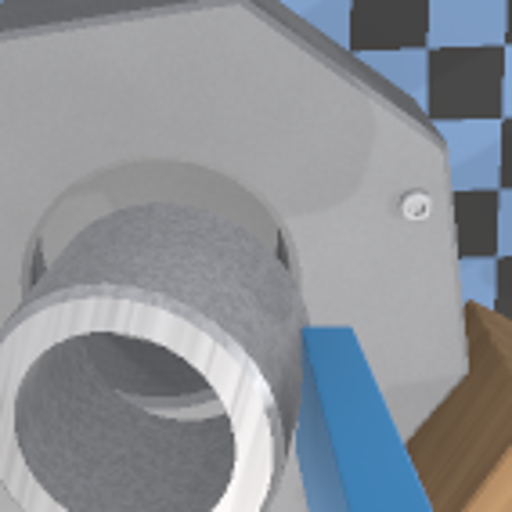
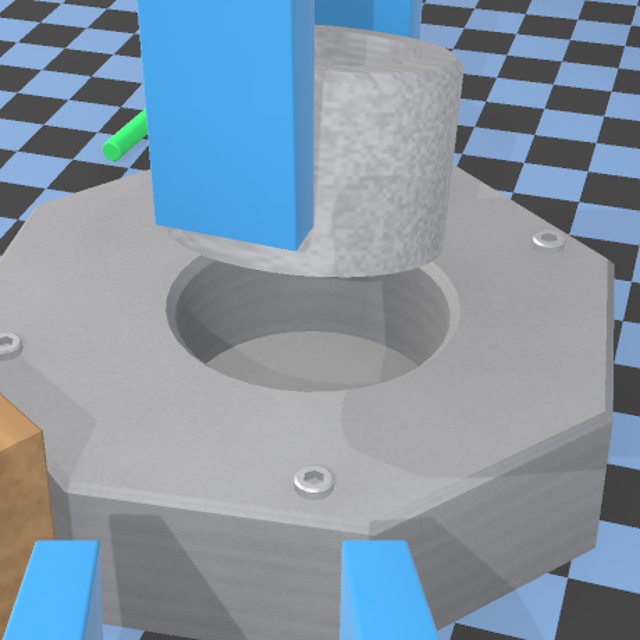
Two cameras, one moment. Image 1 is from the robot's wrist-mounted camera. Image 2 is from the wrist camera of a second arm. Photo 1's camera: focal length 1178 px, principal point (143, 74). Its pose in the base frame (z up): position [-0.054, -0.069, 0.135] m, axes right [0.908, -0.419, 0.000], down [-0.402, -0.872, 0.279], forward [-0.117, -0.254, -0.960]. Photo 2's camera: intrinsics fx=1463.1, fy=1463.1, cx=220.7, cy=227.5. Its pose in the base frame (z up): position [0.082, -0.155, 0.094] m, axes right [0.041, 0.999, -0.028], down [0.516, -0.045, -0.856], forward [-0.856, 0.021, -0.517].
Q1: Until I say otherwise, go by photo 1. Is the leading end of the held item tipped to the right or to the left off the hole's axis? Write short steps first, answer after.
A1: Leading end at (173, 332)
20 mm back along its center line: (133, 414)
If it were straight, that would be at (178, 416)
The difference has a component of 45.0 px to the left
At about 8.56 px/mm, that's 45.0 / 8.56 = 5.3 mm
Its rear end leans asin(5.3 / 20) = 15° that way, so its leading end points to the right
=> Right
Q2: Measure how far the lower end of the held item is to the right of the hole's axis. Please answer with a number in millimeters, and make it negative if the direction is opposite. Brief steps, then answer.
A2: Leading end at (173, 332), hole at (160, 286)
Gap along the axis ≈ 12.1 mm
Pushed straight in, it lands at (171, 291)
Its miss has a component of 10.8 px to the right
Scale that way ≈ 7.01 px/mm
Offset = 10.8 / 7.01 = 1.5 mm
=> 1.5
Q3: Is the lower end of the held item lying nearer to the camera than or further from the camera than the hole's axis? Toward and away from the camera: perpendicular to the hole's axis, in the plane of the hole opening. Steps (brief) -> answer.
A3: Photo 1: leading end at (173, 332), hole at (160, 286)
Photo 2: leading end at (303, 231), hole at (312, 302)
Let g be the gap along the axis, d the offset away from photo 1's camera, and s the offset to the right in photo 1
s ≈ 1.5 mm
In photo 1 it looks 6.1 mm out along the axis: 0.44 g + 0.9 d - 0.01 s = 6.1
In photo 2 it looks 9.3 mm out along the axis: 0.83 g + 0.16 d - 0.54 s = 9.3
Solving: g = 12.0 mm, d = 0.9 mm
=> Further
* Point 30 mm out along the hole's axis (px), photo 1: (164, 401)
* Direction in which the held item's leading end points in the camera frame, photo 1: [0.26, -0.28, 0.92]
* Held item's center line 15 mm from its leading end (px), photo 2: (312, 119)
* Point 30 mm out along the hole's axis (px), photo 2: (313, 104)
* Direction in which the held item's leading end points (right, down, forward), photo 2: [-0.07, 0.95, 0.29]
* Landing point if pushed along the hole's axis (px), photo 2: (302, 307)
